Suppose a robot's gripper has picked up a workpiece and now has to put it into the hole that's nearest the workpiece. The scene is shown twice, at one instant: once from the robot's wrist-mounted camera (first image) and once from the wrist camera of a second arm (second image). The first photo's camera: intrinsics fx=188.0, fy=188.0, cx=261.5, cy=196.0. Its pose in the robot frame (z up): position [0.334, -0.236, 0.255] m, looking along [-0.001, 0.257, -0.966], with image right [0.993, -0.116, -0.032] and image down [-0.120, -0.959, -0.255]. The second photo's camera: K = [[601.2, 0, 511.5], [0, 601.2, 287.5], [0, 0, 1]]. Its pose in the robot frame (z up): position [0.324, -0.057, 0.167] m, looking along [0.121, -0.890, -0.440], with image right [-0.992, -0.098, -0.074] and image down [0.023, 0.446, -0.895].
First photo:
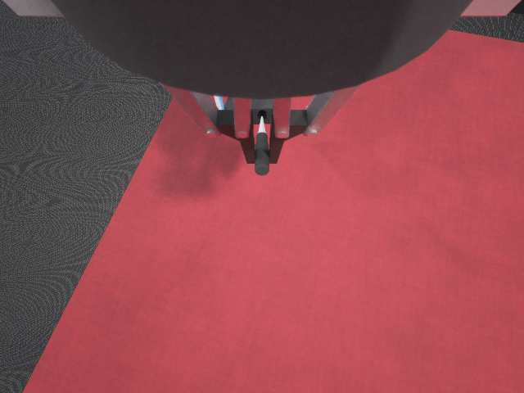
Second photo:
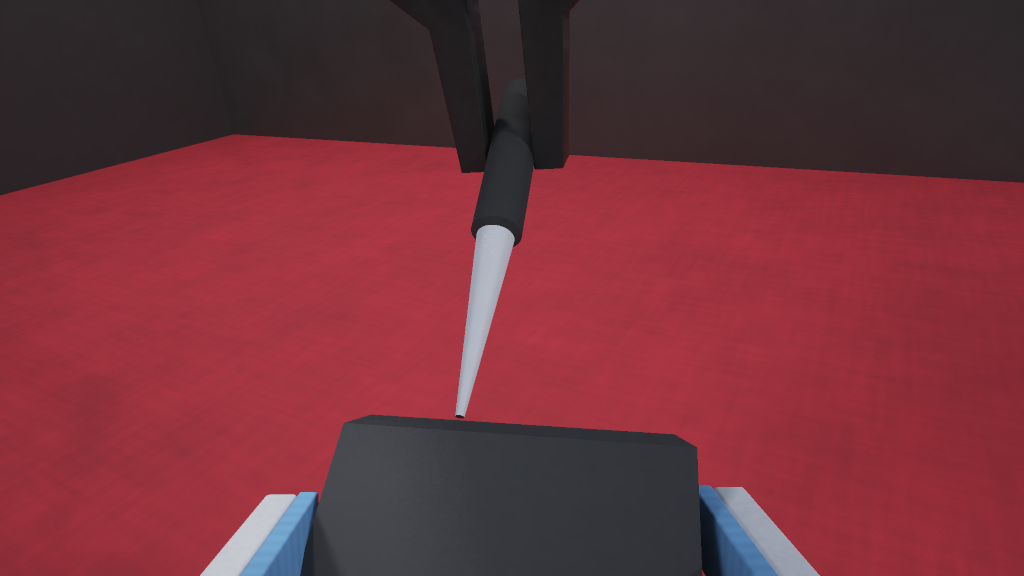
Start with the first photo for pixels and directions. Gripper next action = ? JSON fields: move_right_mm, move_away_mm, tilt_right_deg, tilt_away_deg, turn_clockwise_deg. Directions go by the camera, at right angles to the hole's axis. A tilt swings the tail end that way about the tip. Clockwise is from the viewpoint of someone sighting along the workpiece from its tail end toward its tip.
{"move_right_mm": 0.3, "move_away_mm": -0.3, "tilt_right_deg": 0, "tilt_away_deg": 0, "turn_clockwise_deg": 0}
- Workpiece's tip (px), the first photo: (261, 117)
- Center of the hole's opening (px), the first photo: (262, 115)
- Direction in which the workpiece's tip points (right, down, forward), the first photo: [0.00, -0.73, 0.68]
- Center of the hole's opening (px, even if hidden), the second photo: (453, 435)
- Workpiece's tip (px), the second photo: (459, 416)
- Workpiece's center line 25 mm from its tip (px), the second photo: (487, 278)
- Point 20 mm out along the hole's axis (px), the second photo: (476, 316)
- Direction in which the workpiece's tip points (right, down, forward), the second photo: [-0.14, 0.81, -0.56]
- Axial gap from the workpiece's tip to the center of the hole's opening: 2.9 mm
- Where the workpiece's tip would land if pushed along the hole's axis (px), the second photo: (456, 435)
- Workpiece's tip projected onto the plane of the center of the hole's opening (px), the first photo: (261, 115)
